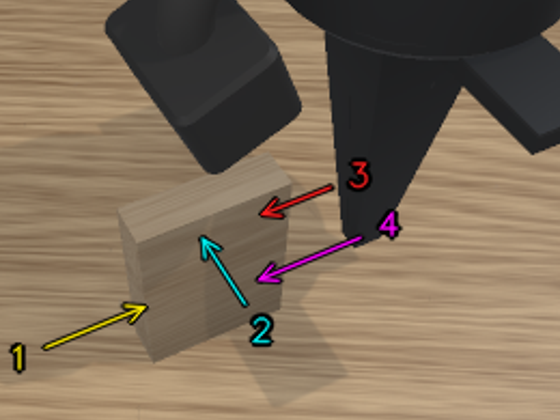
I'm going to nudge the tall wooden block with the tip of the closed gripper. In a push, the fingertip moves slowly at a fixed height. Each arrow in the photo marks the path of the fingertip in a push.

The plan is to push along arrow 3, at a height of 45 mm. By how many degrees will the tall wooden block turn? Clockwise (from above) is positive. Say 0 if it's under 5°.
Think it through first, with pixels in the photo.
The push goes from (330, 187) to (262, 214).
In the photo, it goes mostly left.
The center of mass is at (207, 264). Projected to the push's height, it's at (206, 237).
The push's line passes through the center of mass.
Pushing left, through the center of mass, slides it with almost no turn.
Answer: 0
